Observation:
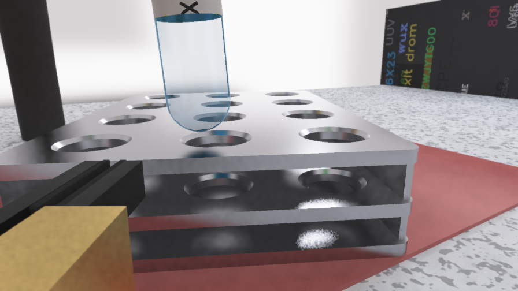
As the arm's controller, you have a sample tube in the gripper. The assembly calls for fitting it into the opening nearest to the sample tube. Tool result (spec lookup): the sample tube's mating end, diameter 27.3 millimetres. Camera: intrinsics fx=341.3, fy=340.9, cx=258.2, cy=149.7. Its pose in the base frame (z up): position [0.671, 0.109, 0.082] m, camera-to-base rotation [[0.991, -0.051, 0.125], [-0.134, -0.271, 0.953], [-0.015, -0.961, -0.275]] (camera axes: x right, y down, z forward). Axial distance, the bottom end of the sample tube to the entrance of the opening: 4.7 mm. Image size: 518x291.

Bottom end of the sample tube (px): [202, 130]
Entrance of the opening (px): [216, 138]
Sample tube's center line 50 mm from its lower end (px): [188, 8]
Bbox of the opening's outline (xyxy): [184, 131, 247, 146]
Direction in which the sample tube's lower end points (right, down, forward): [0.07, 0.96, 0.26]
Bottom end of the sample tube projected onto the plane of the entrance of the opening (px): [202, 140]
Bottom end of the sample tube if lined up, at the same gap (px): [216, 127]
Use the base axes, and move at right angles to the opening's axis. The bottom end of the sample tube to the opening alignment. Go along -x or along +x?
+x
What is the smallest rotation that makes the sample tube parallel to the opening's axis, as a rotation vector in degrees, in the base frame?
[1, 3, 0]
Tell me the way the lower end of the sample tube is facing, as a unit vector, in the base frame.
[0.05, -0.02, -1.00]
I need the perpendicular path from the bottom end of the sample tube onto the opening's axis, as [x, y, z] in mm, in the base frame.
[6.1, 4.4, 0.0]
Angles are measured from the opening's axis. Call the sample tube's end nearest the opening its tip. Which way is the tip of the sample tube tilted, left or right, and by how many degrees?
Right, 3 degrees
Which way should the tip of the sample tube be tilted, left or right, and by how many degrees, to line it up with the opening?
Left, 3 degrees
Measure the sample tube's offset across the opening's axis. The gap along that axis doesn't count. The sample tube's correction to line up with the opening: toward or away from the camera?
Away
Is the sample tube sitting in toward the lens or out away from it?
in
